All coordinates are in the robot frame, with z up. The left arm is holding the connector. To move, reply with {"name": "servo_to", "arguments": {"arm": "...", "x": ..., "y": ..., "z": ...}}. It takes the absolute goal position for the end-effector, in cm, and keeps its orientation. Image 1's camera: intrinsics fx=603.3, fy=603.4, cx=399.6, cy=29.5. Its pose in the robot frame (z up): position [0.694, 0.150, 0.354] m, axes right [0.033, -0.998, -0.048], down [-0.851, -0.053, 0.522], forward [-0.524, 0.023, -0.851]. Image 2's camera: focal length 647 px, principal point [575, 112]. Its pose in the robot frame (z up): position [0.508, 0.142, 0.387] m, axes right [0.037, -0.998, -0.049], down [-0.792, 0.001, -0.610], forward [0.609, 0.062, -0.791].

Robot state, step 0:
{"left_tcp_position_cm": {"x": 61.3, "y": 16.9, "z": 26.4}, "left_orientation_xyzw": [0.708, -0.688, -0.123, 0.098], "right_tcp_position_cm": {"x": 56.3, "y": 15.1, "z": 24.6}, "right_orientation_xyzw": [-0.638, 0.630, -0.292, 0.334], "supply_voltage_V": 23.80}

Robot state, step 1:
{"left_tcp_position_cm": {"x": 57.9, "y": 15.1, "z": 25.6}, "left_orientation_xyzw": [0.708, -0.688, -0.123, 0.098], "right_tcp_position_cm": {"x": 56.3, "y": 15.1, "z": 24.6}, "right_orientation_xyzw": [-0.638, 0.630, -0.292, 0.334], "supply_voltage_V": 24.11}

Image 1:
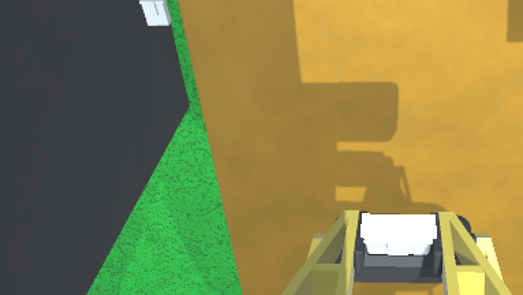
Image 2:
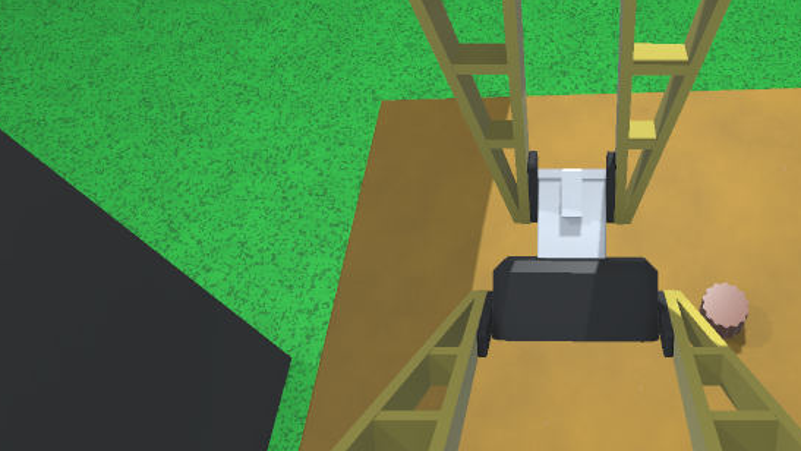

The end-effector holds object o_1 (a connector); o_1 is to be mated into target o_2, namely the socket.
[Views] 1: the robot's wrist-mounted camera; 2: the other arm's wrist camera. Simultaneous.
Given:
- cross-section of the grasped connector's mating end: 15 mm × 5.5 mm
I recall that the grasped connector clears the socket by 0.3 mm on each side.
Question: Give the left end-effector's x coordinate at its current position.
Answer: 57.9
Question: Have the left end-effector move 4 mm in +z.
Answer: {"name": "servo_to", "arguments": {"arm": "left", "x": 57.9, "y": 15.1, "z": 26.0}}
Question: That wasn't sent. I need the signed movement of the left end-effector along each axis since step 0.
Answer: {"x": -3.4, "y": -1.8, "z": -0.8}
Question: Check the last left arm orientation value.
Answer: [0.708, -0.688, -0.123, 0.098]
